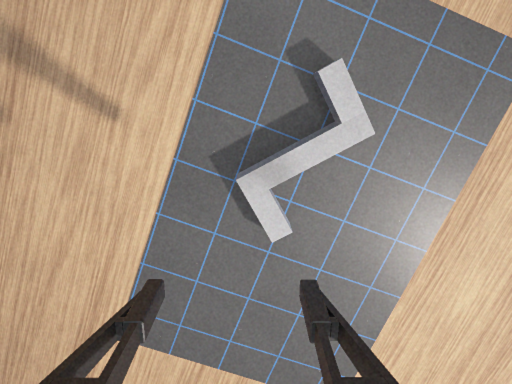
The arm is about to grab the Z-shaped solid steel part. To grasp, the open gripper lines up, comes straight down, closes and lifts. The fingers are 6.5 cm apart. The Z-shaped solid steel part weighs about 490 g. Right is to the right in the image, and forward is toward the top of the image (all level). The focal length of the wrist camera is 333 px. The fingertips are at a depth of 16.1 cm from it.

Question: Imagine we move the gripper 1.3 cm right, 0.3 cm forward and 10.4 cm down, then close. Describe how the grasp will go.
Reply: It swings in the fingers, since they grip too far from its center of mass.

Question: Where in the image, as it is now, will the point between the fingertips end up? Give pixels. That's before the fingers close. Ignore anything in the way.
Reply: (257, 211)

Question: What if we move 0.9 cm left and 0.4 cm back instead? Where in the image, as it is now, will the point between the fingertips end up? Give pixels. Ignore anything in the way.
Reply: (213, 296)

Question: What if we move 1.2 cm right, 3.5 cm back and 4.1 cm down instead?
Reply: (255, 300)
